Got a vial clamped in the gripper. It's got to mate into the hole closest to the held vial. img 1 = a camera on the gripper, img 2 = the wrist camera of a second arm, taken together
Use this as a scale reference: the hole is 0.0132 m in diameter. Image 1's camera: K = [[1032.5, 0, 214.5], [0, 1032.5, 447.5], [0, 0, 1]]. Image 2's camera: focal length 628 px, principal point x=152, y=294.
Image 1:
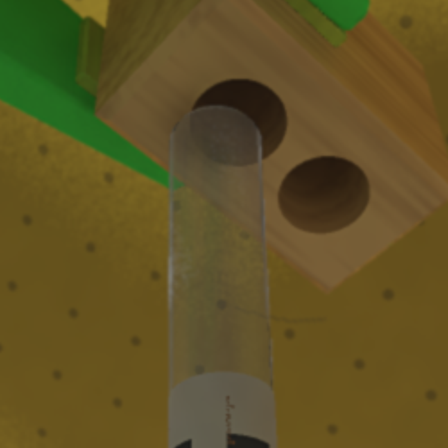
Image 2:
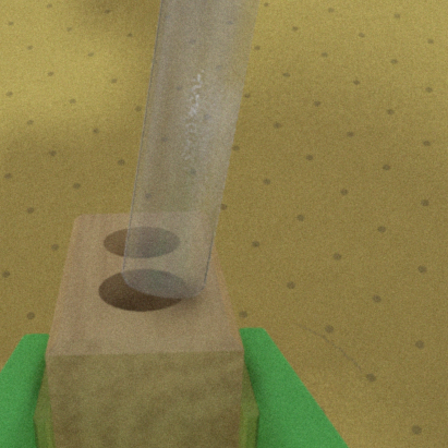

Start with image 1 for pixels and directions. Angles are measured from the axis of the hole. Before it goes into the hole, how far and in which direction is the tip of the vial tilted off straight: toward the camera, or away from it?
14° toward the camera
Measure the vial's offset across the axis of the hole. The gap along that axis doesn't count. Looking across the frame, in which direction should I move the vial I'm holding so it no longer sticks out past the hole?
To the right.
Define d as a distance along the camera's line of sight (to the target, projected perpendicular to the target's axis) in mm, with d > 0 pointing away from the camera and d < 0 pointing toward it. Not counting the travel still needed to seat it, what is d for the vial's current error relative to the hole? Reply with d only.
1
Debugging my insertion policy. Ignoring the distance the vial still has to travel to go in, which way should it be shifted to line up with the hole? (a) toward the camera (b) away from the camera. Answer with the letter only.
a
